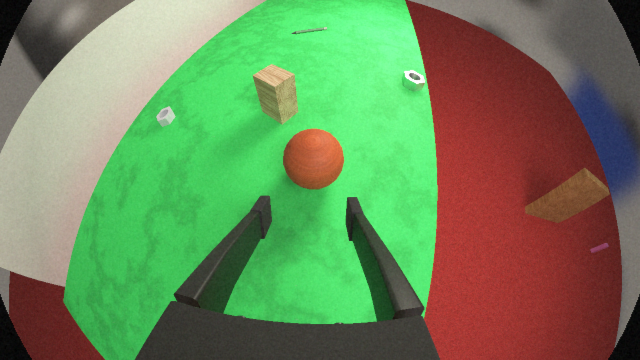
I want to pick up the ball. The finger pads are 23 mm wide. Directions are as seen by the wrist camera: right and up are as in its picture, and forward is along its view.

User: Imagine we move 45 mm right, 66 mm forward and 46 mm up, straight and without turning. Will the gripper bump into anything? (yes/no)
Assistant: yes

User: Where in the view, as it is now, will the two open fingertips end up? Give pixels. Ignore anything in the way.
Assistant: [322, 162] and [376, 163]

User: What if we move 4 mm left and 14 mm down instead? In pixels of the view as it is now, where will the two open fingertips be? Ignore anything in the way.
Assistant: [267, 224] and [341, 226]

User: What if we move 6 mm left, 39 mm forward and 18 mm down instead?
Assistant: [274, 220] and [335, 222]
